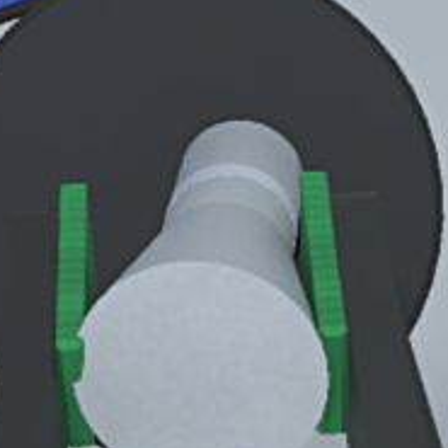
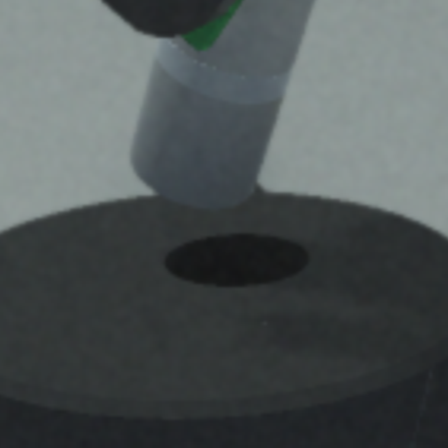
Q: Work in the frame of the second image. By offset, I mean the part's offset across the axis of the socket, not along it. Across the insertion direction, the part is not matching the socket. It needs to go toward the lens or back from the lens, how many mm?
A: Toward the lens, 1.8 mm.

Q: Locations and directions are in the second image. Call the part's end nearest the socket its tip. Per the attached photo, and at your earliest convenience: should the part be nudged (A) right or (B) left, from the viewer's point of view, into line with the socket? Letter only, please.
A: A

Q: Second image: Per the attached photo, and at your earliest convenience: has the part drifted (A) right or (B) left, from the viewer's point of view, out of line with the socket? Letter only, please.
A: B

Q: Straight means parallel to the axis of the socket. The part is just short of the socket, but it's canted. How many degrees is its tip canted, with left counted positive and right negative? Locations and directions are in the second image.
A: +16.7°

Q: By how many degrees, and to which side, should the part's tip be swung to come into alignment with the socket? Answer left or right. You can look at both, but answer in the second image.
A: 16.7 degrees, right

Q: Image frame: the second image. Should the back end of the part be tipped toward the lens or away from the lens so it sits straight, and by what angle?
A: Away from the lens, 14.0°

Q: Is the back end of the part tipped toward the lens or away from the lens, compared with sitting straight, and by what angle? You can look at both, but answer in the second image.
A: Toward the lens, 14.0°

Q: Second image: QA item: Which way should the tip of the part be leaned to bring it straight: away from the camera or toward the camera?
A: The tip should be leaned 14.0° toward the camera.
